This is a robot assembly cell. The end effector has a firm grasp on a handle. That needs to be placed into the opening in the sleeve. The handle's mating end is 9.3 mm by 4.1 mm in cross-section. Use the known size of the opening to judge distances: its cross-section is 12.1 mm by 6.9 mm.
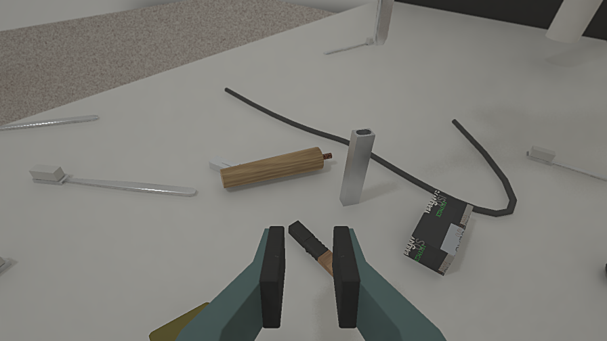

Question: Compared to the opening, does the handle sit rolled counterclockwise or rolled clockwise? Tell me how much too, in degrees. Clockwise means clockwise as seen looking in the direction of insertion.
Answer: Hard to tell from this view: probably between 22° clockwise and 8° counterclockwise. I'd look again from closer, or from another side.

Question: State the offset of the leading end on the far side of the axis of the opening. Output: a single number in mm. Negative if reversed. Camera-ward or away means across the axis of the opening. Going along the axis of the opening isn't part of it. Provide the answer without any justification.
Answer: -1.0

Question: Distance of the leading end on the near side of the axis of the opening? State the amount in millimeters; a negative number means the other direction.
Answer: 1.0

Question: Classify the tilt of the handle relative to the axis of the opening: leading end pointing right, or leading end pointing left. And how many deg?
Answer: right, 3°

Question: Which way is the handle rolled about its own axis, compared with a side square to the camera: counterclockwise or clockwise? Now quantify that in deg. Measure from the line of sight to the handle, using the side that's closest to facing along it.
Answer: Can't tell exactly from this view: somewhere between 23° counterclockwise and 53° counterclockwise. A closer look or another angle would help.
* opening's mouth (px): [363, 132]
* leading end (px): [379, 44]
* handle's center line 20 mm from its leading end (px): [384, 8]
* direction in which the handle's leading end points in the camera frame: [-0.01, 0.77, 0.64]
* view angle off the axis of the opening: 59°
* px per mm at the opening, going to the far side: 0.7
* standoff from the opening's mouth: 63.1 mm
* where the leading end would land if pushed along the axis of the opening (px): [360, 132]
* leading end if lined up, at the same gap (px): [382, 44]
